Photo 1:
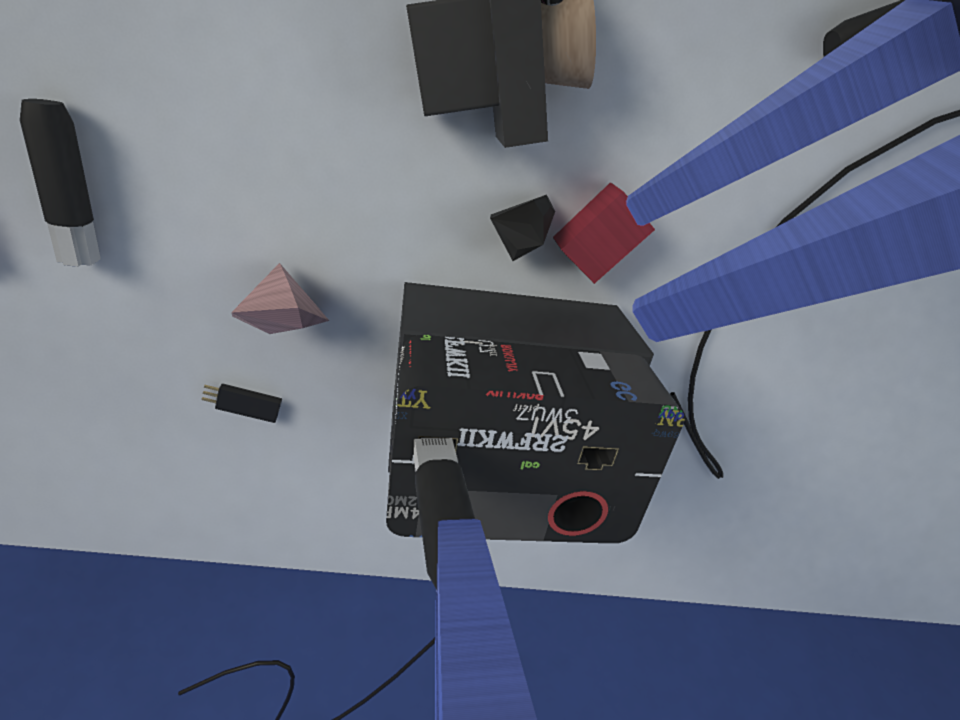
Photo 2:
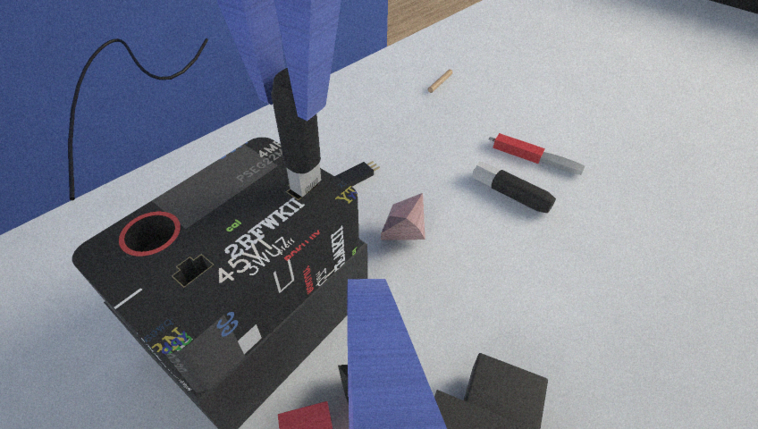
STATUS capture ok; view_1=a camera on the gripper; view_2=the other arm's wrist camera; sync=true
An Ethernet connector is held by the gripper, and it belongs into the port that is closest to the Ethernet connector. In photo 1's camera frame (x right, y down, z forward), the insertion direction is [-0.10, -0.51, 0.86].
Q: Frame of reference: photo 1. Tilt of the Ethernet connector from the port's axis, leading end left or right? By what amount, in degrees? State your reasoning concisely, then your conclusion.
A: Leading end at [432, 447]
30 mm back along its center line: [445, 510]
If it were straight, that would be at [435, 519]
The difference has a component of 10.6 px right
At about 3.78 px/mm, that's 10.6 / 3.78 = 2.8 mm
Its tail end leans asin(2.8 / 30) = 5° that way, so its leading end points left
Answer: Left, 5°

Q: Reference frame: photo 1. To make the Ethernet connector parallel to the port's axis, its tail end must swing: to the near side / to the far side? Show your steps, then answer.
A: Leading end at [432, 447]
30 mm back along its center line: [445, 510]
If it were straight, that would be at [435, 519]
The difference has a component of 7.9 px to the near side
At about 2.69 px/mm, that's 7.9 / 2.69 = 2.9 mm
Its tail end leans asin(2.9 / 30) = 6° that way, so its leading end points to the far side
Answer: Far side

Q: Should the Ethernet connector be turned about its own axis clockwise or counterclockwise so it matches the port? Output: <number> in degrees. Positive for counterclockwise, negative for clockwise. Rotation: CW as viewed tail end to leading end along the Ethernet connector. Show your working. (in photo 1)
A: Across its leading end, its midline runs from [414, 447] to [450, 446]
Matched to the port, that would run from [414, 446] to [450, 447]
So it's rolled about 2° counterclockwise
Answer: -2

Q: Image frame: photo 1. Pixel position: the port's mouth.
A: [437, 446]

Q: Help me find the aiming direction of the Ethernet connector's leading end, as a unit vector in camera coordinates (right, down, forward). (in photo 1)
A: [-0.19, -0.41, 0.89]

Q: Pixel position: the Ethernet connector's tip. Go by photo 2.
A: [306, 184]

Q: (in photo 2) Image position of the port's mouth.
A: [303, 187]

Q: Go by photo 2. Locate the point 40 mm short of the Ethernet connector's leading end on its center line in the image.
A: [295, 112]

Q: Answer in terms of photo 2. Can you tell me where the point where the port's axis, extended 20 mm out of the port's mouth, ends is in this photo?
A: [297, 150]

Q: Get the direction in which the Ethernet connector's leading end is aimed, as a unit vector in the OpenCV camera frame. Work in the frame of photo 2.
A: [-0.05, 0.57, 0.82]

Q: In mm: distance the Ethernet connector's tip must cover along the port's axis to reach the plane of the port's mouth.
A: 0.9 mm

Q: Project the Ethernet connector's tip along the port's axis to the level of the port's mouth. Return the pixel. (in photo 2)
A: [306, 186]

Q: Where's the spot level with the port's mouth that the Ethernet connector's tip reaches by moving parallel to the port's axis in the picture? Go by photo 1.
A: [432, 445]
